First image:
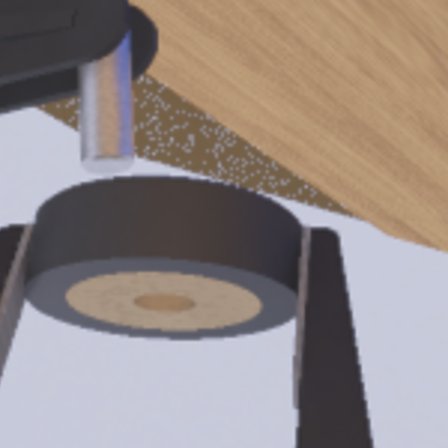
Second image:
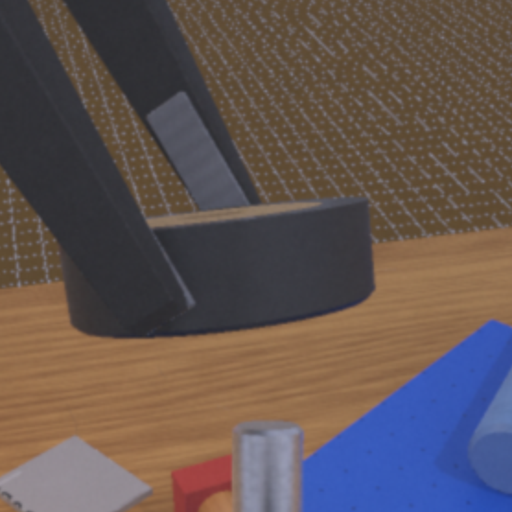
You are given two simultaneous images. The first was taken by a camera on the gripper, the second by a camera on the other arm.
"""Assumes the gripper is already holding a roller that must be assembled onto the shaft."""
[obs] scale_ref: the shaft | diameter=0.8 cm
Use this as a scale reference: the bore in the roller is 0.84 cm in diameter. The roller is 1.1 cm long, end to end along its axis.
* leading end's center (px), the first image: (172, 224)
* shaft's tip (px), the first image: (107, 167)
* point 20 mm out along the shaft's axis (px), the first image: (111, 300)
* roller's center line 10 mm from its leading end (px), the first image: (165, 294)
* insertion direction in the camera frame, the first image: [-0.13, -0.90, 0.41]
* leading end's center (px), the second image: (223, 309)
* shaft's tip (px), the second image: (267, 425)
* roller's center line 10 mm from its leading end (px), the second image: (213, 225)
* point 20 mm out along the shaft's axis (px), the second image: (268, 242)
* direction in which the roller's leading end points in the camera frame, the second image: [0.11, 0.96, 0.26]
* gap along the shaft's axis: 12.4 mm
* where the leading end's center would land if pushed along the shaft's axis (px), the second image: (224, 409)
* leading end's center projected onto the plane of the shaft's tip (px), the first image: (168, 140)

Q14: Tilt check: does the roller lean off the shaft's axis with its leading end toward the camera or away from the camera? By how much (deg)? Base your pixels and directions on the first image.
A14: away, 3 degrees

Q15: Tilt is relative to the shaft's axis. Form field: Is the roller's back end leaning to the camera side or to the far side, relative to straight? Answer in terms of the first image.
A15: The back end leans 3° to the camera side.

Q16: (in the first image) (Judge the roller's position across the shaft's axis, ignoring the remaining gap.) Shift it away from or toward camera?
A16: Away

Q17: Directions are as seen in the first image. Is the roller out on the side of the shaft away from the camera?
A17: No

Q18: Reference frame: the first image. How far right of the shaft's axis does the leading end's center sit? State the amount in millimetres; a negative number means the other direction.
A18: 8.8

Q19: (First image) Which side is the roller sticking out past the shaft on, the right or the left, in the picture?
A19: right

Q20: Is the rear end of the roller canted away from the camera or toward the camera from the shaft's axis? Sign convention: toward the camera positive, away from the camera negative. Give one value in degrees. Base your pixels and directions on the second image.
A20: 6
